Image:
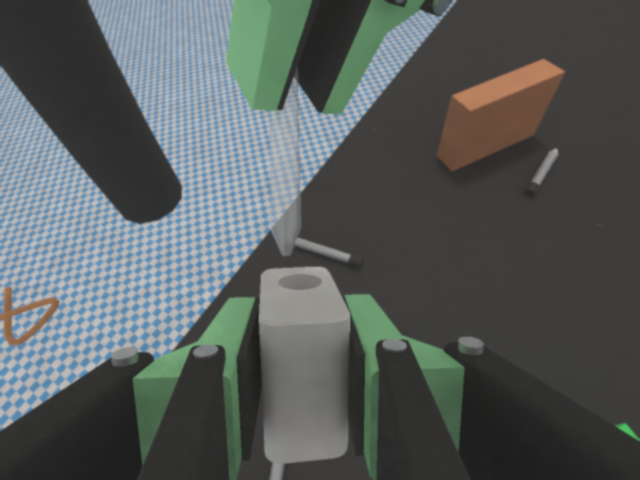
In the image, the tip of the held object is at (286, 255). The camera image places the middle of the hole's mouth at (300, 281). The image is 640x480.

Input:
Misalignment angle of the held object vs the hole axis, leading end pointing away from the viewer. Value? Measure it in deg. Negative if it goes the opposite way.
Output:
-22
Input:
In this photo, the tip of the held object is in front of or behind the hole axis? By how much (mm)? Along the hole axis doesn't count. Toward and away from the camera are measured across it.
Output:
Behind, 4 mm
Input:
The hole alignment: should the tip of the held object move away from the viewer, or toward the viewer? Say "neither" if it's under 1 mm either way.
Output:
Toward
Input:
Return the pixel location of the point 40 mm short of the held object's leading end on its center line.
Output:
(284, 124)
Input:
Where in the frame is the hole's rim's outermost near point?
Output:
(300, 289)
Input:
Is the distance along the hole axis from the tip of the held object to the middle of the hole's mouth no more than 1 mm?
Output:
No
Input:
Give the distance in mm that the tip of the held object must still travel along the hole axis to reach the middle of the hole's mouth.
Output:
6 mm
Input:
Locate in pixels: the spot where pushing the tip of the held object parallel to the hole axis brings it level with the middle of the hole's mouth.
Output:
(286, 276)
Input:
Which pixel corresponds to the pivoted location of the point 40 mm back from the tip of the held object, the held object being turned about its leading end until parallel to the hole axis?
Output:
(282, 109)
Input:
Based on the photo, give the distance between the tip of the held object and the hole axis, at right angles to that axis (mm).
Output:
6 mm
